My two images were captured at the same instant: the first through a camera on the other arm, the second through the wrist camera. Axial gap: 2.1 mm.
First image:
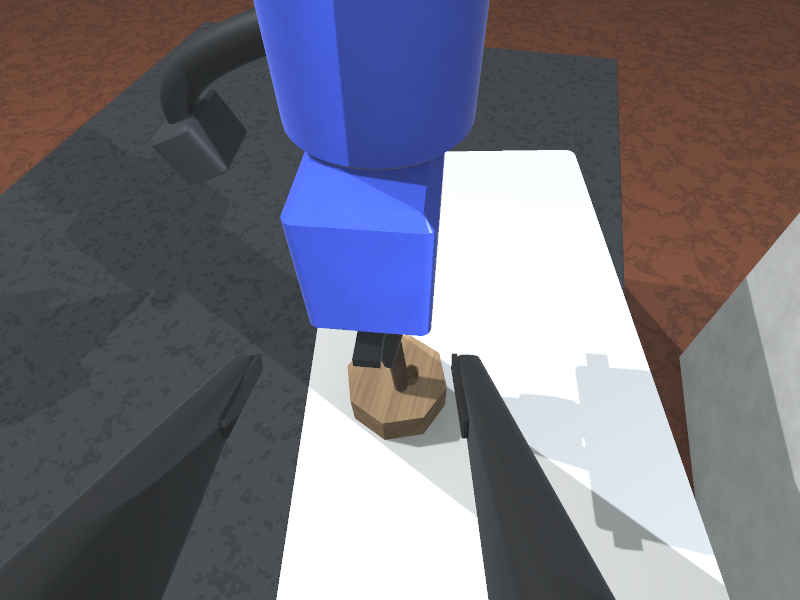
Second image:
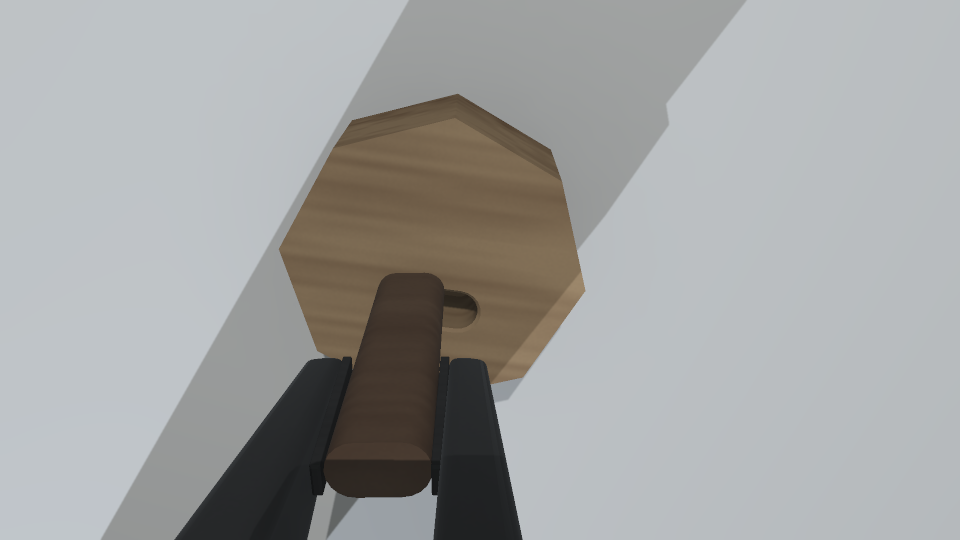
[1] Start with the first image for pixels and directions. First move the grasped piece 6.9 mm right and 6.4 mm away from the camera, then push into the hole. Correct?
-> No. Tilt the grasped piece's tail end 4° right, pivoting on its leading end. Turn it 9° clockwise, as seen from its tail end. Then make that move, and slide it straight in.
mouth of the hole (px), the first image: (411,374)
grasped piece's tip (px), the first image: (401,381)
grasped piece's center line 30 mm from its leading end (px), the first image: (396,358)
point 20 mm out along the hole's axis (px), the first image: (410,359)
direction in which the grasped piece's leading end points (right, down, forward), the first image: [0.10, 0.63, 0.77]
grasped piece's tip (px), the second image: (411,291)
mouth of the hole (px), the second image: (443,310)
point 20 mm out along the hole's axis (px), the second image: (440,352)
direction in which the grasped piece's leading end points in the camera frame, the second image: [-0.02, -0.32, 0.95]
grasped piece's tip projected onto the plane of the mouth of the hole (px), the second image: (412,287)
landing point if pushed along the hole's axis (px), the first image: (401,383)
